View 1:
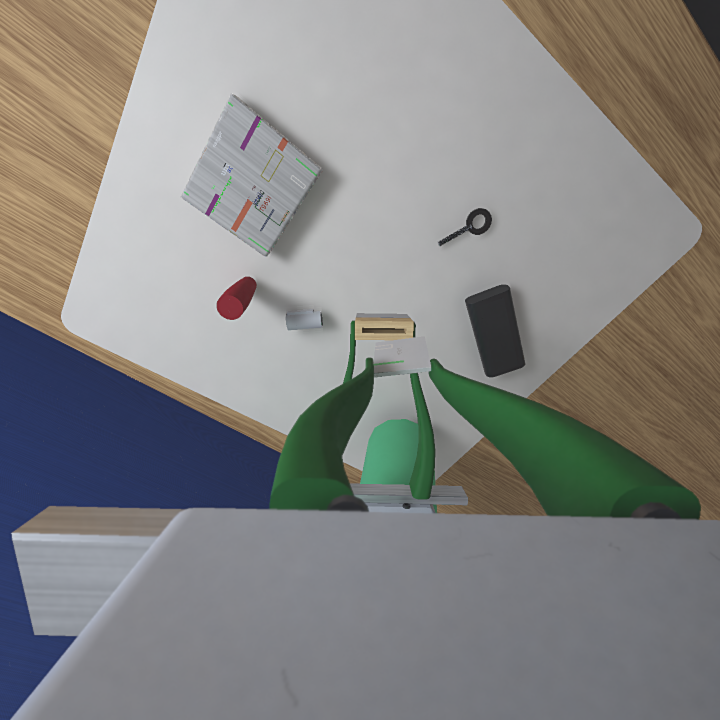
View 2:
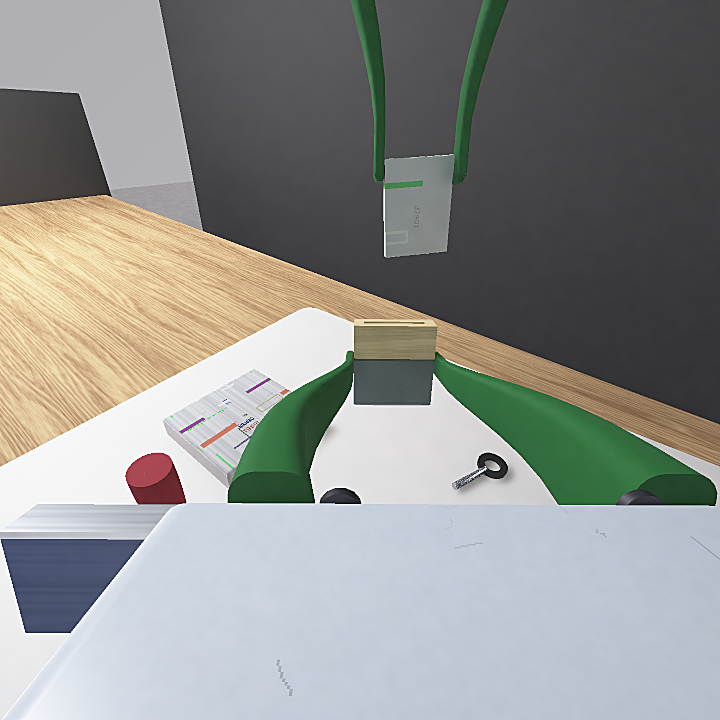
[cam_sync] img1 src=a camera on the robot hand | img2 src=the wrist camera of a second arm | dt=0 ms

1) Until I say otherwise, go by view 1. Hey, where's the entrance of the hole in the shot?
(384, 330)

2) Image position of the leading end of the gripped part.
(400, 341)

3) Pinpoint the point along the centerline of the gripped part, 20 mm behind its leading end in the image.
(401, 359)

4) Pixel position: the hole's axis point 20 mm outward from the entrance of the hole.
(385, 337)

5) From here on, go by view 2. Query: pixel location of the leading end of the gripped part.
(415, 253)

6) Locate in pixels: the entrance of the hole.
(394, 322)

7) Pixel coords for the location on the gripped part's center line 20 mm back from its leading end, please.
(417, 196)

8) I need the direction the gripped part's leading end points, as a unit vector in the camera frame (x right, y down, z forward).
[0.05, 0.84, 0.54]

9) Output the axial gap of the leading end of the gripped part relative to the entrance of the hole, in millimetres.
26.9

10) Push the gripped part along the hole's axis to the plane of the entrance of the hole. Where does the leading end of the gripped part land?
(411, 323)

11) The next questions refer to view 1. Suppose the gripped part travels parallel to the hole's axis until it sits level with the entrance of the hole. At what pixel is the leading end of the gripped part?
(395, 331)

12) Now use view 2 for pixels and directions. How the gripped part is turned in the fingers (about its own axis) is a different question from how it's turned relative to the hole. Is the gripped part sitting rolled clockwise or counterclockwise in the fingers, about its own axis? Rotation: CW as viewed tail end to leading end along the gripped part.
counterclockwise

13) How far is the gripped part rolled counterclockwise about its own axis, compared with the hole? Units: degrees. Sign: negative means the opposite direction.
10

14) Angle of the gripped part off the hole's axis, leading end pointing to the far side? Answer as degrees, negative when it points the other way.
13

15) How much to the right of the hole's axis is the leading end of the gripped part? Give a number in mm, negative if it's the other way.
6.7

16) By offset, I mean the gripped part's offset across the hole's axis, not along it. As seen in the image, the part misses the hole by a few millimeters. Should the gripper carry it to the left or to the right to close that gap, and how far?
To the left, 6.7 mm

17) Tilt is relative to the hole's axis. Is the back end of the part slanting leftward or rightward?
It slants leftward.
